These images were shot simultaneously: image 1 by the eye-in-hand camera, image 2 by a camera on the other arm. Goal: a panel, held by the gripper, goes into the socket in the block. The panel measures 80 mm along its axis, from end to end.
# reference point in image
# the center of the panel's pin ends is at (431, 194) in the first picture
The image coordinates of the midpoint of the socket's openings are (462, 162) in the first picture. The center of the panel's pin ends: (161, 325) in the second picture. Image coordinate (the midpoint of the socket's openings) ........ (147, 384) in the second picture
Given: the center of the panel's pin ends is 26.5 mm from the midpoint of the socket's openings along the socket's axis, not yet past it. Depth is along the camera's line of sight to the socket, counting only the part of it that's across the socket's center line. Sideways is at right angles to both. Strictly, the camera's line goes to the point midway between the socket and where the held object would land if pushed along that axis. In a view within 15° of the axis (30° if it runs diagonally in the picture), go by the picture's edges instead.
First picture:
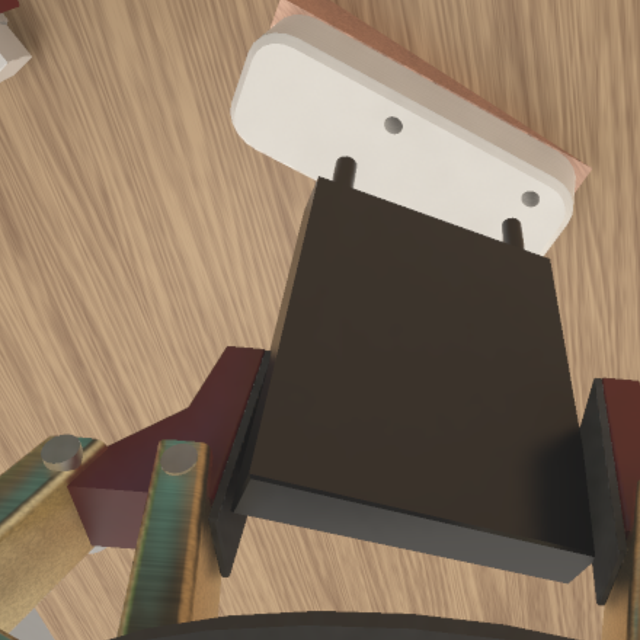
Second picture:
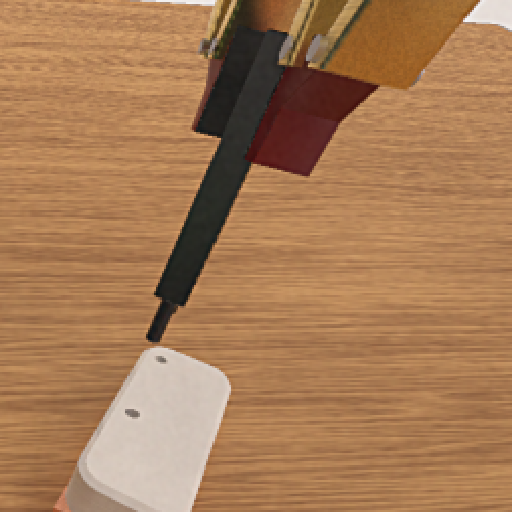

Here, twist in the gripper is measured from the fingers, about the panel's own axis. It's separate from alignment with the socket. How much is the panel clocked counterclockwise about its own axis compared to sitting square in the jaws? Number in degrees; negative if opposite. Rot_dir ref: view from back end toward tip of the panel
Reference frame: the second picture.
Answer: -20
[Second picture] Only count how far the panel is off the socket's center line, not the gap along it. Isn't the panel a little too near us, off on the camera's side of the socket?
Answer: Yes
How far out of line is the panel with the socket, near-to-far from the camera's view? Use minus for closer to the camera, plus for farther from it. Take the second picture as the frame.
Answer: -4.7 mm
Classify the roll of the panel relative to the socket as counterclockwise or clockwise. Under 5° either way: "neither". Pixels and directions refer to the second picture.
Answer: neither
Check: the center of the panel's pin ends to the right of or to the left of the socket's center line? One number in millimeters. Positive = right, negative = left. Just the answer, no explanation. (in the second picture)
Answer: -4.3
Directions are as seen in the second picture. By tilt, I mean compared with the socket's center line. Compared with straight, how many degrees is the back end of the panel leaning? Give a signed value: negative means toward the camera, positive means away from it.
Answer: +12°
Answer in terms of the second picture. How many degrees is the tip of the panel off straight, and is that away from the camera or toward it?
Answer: 12°, toward the camera
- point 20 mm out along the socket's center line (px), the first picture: (448, 203)
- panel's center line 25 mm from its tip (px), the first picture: (430, 269)
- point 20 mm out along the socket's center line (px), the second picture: (169, 339)
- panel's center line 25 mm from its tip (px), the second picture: (194, 251)
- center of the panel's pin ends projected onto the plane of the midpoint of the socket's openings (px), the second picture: (133, 386)
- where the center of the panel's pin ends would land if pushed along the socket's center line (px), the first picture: (453, 141)
